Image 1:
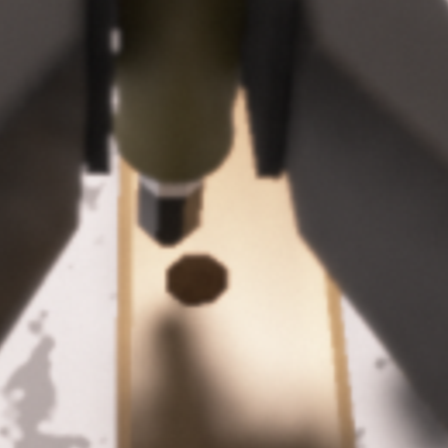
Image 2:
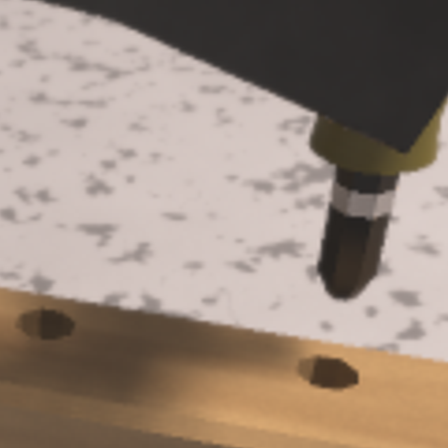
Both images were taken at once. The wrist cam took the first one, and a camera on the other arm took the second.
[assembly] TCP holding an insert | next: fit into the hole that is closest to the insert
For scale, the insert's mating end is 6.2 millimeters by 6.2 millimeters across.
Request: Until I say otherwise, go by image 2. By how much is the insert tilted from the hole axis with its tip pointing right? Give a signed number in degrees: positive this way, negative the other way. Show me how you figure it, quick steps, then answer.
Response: Tip at (341, 293)
10 mm back along its center line: (358, 211)
If it were straight, that would be at (362, 208)
The difference has a component of 3.0 px left
At about 9.89 px/mm, that's 3.0 / 9.89 = 0.3 mm
Its back end leans asin(0.3 / 10) = 2° that way, so its tip points right
=> +2
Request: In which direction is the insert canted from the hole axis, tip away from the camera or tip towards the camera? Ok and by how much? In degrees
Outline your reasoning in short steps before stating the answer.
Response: If it were straight, the insert would be seen about 62° from end-on
It's seen about 58° from end-on
Its back end leans 62 - 58 = 4° towards the camera, so its tip points away from the camera
=> Away, 4°
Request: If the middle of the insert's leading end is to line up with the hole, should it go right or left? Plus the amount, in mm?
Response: Right, 0.6 mm
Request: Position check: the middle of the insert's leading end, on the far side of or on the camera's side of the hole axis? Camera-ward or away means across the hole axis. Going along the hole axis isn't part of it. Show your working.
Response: Image 2: tip at (341, 293), hole at (327, 372)
Image 1: tip at (167, 235), hole at (196, 279)
Let g be the gap along the axis, d the offset away from image 2's camera, and s the offset to the right in image 2
s ≈ -0.6 mm
In image 2 it looks 8.7 mm out along the axis: 0.85 g + 0.52 d = 8.7
In image 1 it looks -2.8 mm across the axis (right is positive): -1.0 d + 0.08 s = -2.8
Solving: g = 8.6 mm, d = 2.8 mm
=> Far side
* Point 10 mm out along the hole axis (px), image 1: (195, 222)
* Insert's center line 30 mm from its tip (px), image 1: (180, 32)
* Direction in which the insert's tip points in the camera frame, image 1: [-0.07, 0.75, 0.66]
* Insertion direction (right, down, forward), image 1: [0.00, 0.77, 0.64]
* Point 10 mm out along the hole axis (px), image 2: (347, 294)
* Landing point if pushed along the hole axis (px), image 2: (325, 359)
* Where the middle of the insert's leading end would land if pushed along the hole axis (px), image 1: (170, 283)
